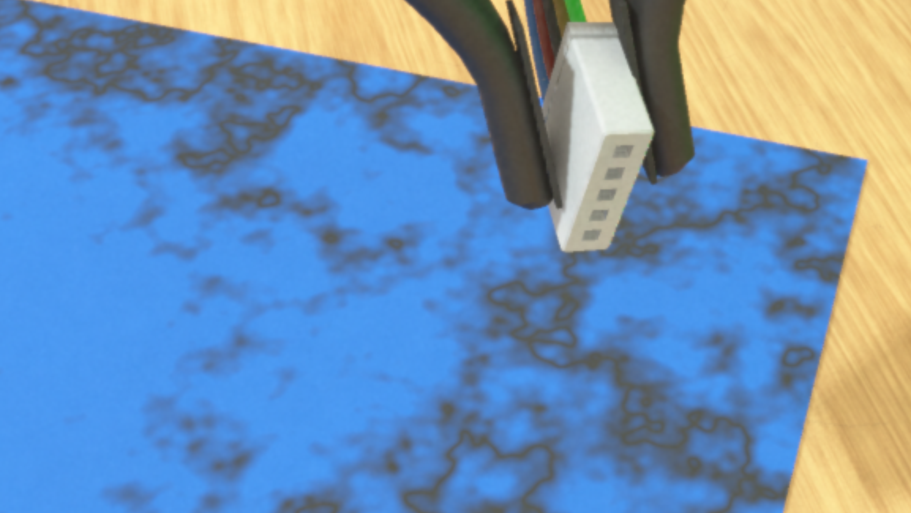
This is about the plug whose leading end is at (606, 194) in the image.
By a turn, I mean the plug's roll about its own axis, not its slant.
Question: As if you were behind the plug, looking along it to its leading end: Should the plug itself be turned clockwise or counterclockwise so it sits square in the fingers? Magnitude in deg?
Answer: clockwise, 18°
